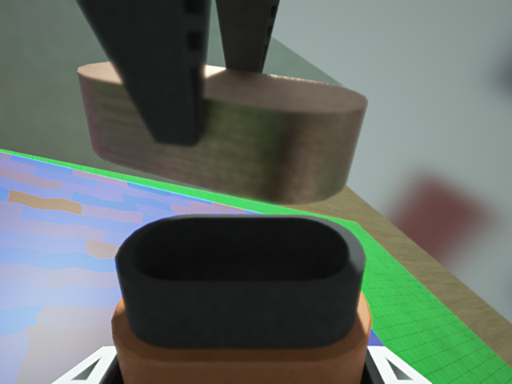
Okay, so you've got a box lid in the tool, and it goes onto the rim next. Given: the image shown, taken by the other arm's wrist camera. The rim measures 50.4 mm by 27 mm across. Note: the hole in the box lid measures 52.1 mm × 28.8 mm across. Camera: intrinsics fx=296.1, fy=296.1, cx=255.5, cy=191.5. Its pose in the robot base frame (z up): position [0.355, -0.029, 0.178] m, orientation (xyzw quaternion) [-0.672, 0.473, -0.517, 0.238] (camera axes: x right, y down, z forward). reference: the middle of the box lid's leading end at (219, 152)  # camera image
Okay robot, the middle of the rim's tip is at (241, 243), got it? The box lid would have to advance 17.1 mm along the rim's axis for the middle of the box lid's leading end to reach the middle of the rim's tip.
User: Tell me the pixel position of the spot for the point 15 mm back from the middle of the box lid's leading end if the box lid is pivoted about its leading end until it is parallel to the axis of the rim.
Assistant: (215, 78)
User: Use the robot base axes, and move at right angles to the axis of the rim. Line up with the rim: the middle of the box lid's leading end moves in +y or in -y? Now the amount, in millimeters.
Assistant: -y, 4.6 mm
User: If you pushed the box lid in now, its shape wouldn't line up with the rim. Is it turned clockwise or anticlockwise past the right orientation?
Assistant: It's turned clockwise past it.
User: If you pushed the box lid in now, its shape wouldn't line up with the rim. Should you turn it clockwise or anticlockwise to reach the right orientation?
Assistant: Turn it anticlockwise.
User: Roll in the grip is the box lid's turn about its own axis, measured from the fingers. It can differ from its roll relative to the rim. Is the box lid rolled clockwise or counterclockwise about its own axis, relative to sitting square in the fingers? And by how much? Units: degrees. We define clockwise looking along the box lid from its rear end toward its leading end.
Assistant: Clockwise, 5°
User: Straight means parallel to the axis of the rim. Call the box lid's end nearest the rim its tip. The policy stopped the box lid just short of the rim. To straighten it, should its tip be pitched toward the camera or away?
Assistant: Its tip should be pitched toward the camera.
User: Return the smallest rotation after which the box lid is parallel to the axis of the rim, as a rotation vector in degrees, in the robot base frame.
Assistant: [-5, 6, -3]
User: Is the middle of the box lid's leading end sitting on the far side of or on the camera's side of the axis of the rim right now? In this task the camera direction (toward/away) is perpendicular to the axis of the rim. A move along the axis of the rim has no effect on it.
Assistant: Far side
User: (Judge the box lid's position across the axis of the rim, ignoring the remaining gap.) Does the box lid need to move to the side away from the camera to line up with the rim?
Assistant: No
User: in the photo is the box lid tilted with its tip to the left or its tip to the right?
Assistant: left
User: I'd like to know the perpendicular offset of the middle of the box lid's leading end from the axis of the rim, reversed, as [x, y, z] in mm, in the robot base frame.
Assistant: [-9.4, -4.6, 2.4]
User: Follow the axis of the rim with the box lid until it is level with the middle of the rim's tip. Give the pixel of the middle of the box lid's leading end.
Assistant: (222, 221)
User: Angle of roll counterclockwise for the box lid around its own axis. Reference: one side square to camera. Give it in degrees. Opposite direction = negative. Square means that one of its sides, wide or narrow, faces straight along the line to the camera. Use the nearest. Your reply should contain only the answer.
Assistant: -26
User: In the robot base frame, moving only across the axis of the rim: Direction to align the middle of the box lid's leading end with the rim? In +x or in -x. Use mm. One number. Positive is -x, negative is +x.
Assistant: 9.4
